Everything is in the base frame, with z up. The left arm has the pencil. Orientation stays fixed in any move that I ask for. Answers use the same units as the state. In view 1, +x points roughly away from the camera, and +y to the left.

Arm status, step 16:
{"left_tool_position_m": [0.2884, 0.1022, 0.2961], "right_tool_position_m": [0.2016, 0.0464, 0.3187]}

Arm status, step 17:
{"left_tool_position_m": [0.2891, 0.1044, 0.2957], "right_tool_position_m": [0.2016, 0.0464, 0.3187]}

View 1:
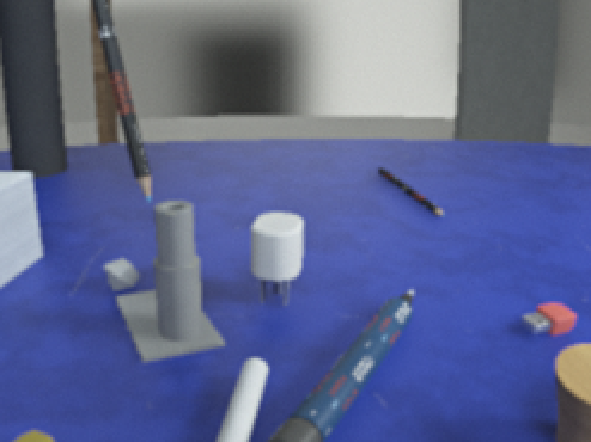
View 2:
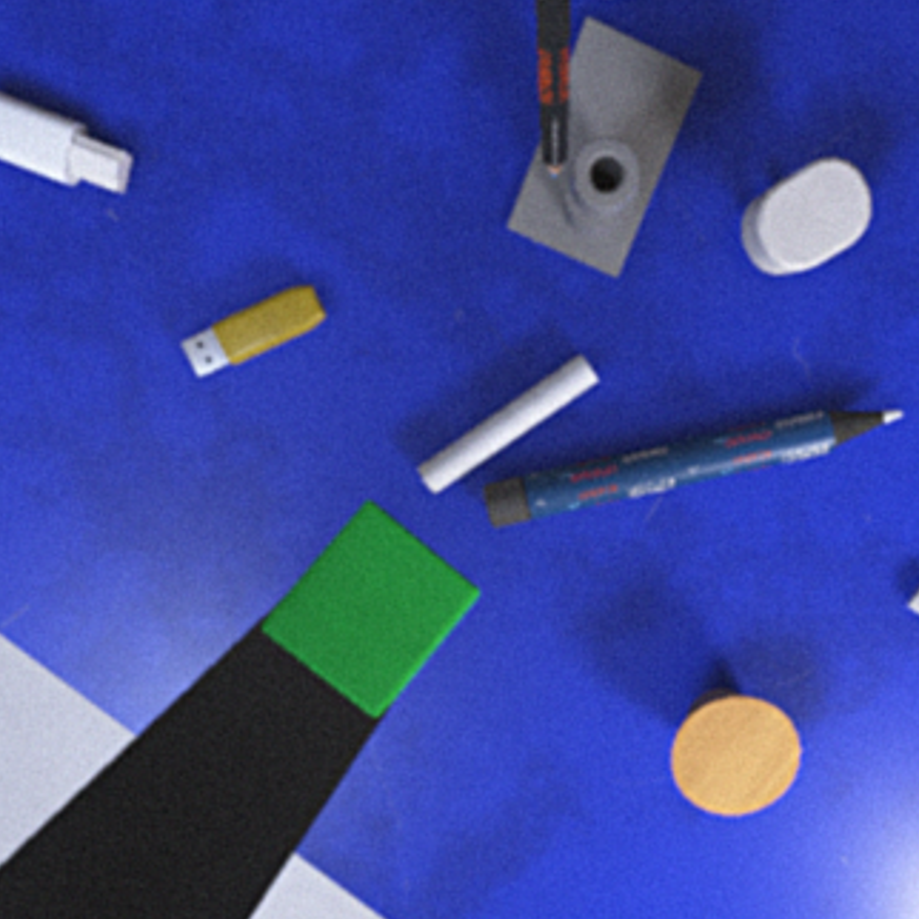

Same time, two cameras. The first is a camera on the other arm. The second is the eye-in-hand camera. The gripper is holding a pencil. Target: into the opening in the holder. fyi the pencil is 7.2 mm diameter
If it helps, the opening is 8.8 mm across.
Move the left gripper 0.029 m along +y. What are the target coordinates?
[0.2891, 0.1334, 0.2957]
